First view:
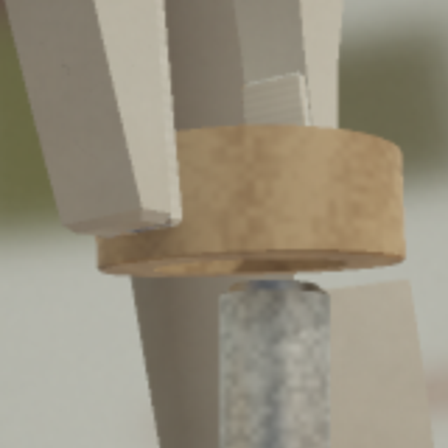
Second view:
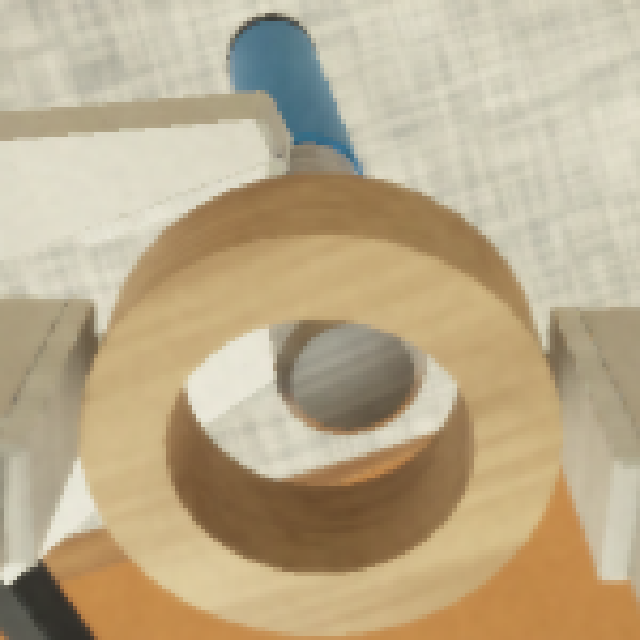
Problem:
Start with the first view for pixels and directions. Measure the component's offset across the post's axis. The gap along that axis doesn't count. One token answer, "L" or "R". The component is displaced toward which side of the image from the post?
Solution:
L
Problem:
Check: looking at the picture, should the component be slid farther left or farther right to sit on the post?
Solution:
Farther right
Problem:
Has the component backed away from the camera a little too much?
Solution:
No
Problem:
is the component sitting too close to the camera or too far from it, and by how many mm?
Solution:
too close to the camera, 1.7 mm
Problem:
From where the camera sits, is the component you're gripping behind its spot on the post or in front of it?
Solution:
In front
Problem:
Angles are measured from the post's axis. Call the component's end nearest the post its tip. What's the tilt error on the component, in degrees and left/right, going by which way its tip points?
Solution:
2.1° right
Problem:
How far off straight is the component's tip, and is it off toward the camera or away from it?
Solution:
5.9°, away from the camera
